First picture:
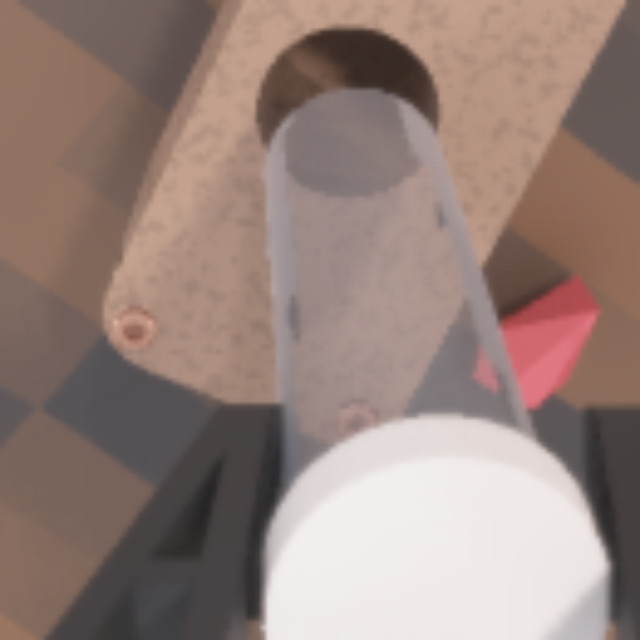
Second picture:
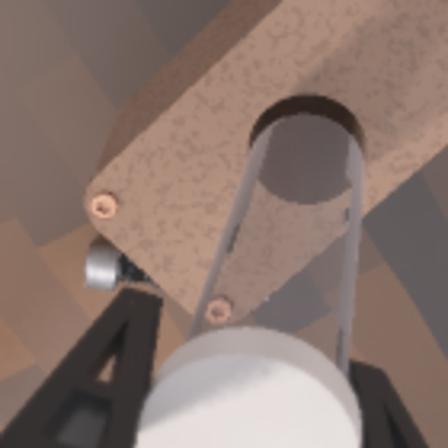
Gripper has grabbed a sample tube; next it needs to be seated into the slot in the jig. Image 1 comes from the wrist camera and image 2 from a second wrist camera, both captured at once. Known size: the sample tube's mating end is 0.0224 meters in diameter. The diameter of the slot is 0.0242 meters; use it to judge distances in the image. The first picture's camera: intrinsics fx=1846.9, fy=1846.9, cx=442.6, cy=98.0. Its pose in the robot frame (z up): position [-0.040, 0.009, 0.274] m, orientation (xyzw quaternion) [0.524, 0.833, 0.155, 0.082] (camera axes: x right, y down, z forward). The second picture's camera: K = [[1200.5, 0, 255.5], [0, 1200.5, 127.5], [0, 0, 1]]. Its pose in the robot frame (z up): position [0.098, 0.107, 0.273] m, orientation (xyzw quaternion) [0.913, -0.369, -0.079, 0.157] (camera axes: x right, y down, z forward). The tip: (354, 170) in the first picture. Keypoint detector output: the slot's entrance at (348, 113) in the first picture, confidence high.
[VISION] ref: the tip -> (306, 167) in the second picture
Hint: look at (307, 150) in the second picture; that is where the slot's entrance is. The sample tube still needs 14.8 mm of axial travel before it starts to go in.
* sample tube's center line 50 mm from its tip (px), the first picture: (389, 353)
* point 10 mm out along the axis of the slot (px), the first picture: (346, 141)
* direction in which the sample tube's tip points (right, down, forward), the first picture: [-0.12, -0.33, 0.94]
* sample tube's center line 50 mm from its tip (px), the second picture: (281, 286)
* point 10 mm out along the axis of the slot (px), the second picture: (307, 169)
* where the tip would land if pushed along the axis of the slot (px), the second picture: (305, 140)
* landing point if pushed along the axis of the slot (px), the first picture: (356, 127)
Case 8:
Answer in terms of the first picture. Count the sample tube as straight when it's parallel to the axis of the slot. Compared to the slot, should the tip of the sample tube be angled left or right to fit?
Right.
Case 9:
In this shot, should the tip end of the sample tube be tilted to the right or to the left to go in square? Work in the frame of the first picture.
It should be tilted to the right.
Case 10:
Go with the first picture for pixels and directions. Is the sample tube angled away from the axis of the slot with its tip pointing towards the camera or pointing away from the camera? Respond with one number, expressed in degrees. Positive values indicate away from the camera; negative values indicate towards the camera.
+1
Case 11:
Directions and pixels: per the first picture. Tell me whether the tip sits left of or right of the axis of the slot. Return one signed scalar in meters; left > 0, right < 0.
-0.001
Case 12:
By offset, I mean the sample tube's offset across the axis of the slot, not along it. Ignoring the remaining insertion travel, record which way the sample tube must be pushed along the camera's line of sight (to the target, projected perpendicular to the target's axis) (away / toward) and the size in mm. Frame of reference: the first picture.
Toward, 2 mm
